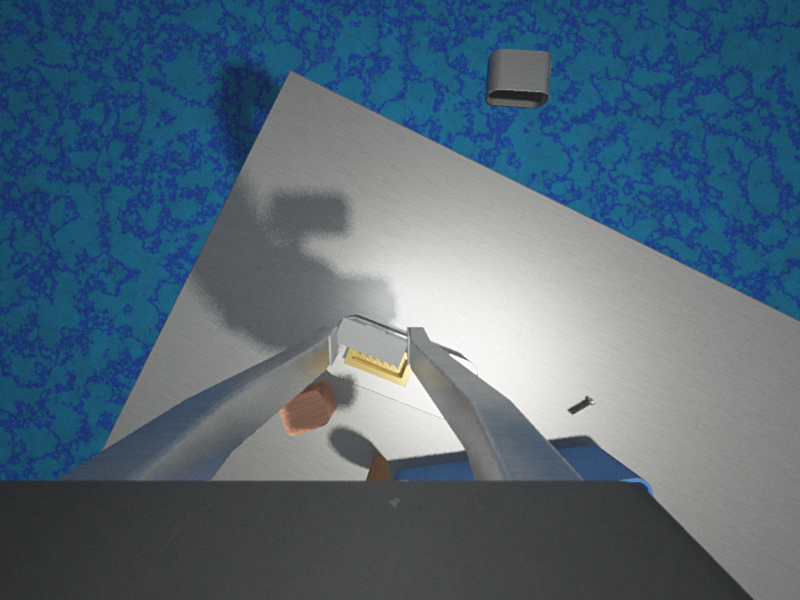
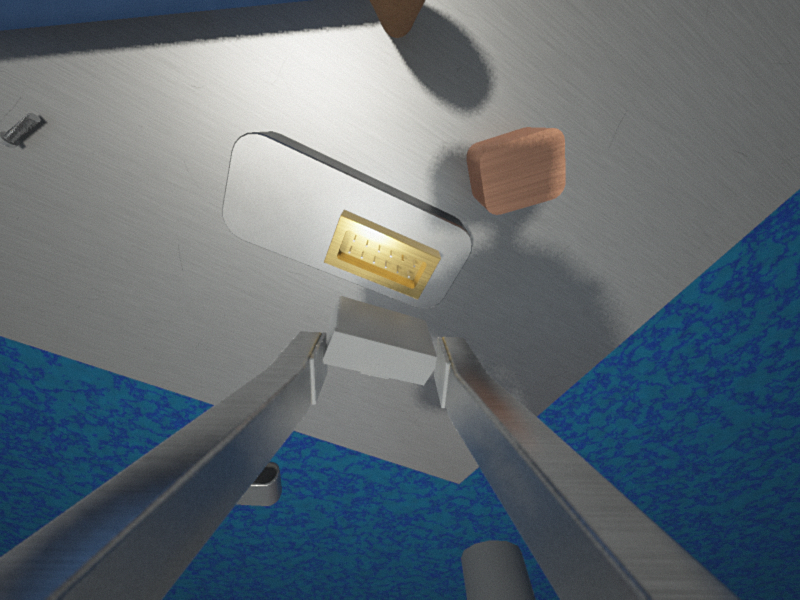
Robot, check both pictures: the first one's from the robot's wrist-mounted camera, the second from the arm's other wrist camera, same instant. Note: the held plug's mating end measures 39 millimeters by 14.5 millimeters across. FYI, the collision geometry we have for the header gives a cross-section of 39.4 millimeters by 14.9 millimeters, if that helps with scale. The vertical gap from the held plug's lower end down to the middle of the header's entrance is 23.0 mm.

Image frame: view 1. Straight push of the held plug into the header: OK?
Not yet. Tilt the held plug's rear end 6 deg right and 3 deg down in the image, pivoting on its leading end. Move the held plug 17.9 mm down in the image. Then guide it straight in.
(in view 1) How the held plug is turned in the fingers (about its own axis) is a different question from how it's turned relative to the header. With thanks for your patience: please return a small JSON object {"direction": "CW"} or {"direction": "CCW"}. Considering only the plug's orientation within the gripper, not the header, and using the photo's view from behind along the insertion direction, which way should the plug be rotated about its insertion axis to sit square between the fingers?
{"direction": "CCW"}
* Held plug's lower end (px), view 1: (378, 339)
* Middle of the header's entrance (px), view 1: (380, 359)
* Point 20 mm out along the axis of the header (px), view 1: (378, 365)
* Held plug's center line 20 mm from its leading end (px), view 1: (371, 341)
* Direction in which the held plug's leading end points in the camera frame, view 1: [0.11, 0.05, 0.99]
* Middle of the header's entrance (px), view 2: (382, 260)
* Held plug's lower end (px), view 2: (379, 321)
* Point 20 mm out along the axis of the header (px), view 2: (380, 280)
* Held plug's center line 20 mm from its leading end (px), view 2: (382, 354)
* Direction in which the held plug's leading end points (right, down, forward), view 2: [-0.12, -0.54, 0.83]
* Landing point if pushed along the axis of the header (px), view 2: (381, 295)
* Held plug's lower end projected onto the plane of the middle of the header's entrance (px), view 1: (380, 335)
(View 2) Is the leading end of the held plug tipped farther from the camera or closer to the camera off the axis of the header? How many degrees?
Closer, 2 deg
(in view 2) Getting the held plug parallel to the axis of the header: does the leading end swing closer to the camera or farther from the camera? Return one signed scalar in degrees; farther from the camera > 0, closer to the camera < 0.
2
